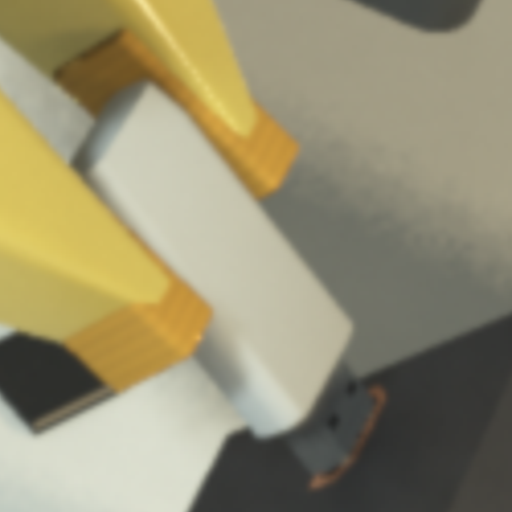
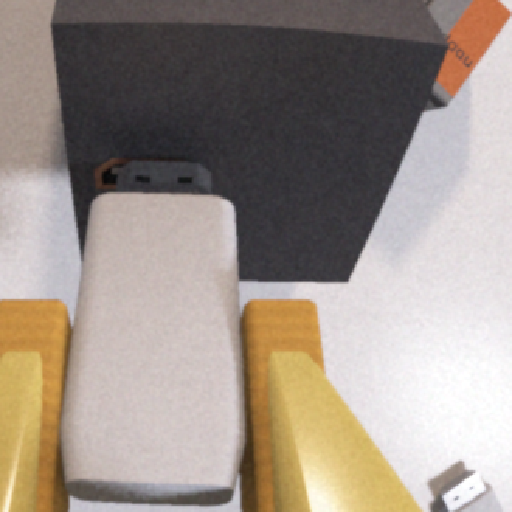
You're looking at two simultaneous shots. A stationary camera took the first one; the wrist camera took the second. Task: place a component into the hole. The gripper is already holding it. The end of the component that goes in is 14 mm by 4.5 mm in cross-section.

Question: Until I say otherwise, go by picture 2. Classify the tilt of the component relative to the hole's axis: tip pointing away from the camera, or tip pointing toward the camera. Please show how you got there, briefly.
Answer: If it were straight, the component would be seen about 46° from end-on
It's seen about 41° from end-on
Its tail end leans 46 - 41 = 5° toward the camera, so its tip points away from the camera
So: Away
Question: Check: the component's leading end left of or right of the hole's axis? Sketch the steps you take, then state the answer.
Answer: Tip at (164, 171), hole at (146, 174)
Gap along the axis ≈ 1.8 mm
Pushed straight in, it lands at (164, 163)
Its miss has a component of 17.6 px right
Scale that way ≈ 6.43 px/mm
Offset = 17.6 / 6.43 = 2.7 mm
So: Right
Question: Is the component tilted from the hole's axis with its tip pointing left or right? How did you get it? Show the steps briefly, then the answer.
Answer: Tip at (164, 171)
50 mm back along its center line: (149, 492)
If it were straight, that would be at (168, 503)
The difference has a component of 18.7 px left
At about 9.2 px/mm, that's 18.7 / 9.2 = 2.0 mm
Its tail end leans asin(2.0 / 50) = 2° that way, so its tip points right
So: Right
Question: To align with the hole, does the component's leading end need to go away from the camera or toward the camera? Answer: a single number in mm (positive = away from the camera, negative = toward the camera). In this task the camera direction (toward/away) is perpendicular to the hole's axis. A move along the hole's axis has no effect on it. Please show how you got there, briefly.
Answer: Picture 2: tip at (164, 171), hole at (146, 174)
Picture 1: tip at (348, 434), hole at (352, 434)
Let g be the gap along the axis, d the offset away from picture 2's camera, and s the offset to the right in picture 2
s ≈ 2.7 mm
In picture 2 it looks -0.4 mm out along the axis: 0.72 g + 0.69 d - 0.01 s = -0.4
In picture 1 it looks -0.3 mm across the axis (right is positive): -0.7 d - 0.72 s = -0.3
Solving: g = 1.7 mm, d = -2.3 mm
So: +2.3
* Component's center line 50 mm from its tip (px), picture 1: (105, 131)
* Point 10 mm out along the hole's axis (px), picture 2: (146, 223)
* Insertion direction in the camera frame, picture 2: [0.00, -0.85, 0.52]
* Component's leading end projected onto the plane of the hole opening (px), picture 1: (358, 444)
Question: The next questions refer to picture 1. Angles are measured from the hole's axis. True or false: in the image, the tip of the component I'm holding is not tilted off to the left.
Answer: False
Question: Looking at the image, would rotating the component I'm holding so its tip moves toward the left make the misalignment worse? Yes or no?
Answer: Yes
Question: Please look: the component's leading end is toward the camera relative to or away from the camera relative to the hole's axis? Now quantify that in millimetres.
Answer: Toward, 3.7 mm
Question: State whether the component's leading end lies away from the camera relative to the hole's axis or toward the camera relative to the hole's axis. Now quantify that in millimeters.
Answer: Toward, 3.7 mm
